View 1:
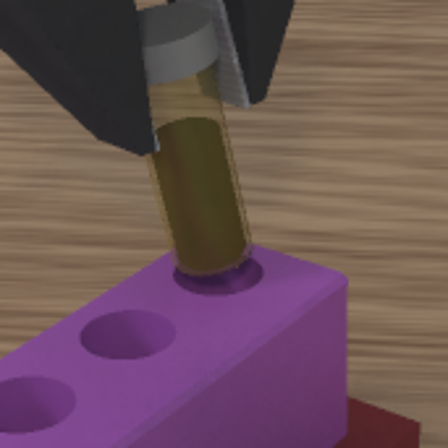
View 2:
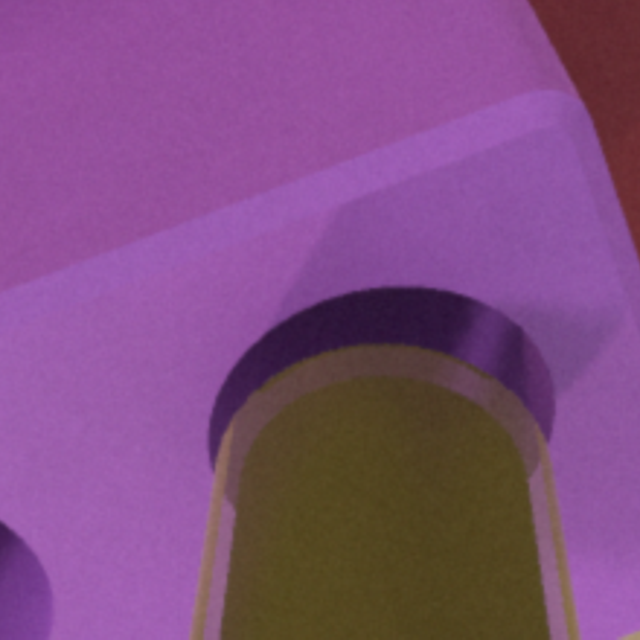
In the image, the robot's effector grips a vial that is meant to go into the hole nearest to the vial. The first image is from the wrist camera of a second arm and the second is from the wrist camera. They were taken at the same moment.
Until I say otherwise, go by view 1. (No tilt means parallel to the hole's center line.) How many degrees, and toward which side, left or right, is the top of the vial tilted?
9 degrees, left
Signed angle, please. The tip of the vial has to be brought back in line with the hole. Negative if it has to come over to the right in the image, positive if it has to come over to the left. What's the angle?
9°
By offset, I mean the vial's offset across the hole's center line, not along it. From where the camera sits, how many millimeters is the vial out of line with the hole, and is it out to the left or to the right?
0.9 mm, to the left
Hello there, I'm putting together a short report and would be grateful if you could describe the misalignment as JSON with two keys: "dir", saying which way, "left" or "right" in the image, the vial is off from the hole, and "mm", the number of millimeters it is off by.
{"dir": "left", "mm": 0.9}
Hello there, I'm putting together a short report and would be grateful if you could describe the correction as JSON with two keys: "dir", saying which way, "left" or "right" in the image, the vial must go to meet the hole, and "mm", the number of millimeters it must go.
{"dir": "right", "mm": 0.9}
